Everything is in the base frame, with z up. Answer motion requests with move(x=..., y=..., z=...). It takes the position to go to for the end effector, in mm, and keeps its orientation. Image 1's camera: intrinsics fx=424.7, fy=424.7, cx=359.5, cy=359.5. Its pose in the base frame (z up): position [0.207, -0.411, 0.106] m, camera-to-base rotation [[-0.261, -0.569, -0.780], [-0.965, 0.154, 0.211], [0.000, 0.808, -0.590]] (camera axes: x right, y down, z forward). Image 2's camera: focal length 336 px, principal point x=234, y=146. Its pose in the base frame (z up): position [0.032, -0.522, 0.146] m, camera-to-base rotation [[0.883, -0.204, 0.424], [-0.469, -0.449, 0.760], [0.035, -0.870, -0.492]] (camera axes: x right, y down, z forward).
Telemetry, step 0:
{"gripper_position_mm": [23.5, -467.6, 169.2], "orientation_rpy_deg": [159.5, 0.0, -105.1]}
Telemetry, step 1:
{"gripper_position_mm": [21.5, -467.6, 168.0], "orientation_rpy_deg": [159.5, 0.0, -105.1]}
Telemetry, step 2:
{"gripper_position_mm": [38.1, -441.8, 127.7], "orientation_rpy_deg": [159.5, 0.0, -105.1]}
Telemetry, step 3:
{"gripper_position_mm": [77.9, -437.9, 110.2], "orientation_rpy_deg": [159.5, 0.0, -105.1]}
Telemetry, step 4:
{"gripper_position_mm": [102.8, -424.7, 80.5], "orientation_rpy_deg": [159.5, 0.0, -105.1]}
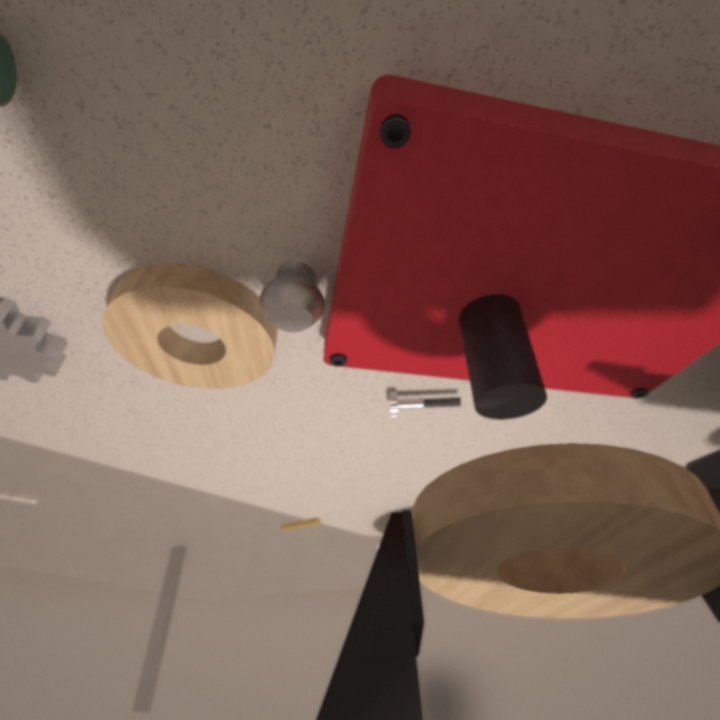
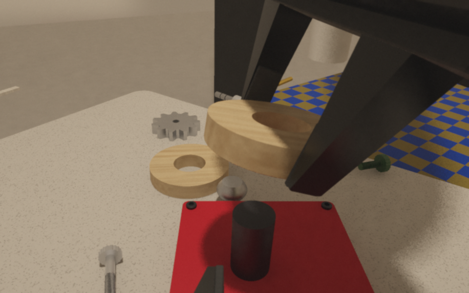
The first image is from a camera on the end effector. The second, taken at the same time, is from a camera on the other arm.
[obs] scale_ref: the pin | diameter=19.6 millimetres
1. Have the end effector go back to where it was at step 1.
move(x=21.5, y=-467.6, z=168.0)
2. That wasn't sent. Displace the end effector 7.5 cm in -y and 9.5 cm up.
move(x=102.8, y=-499.7, z=175.5)
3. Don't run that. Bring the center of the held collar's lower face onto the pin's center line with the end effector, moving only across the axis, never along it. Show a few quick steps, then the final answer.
Now at [102.8, -424.7, 80.5]
Move by [-7.1, 0.9, 0.0]
x: 102.8 - 7.1 = 95.7
y: -424.7 + 0.9 = -423.8
z: 80.5 + 0.0 = 80.5
=> move(x=95.7, y=-423.8, z=80.5)
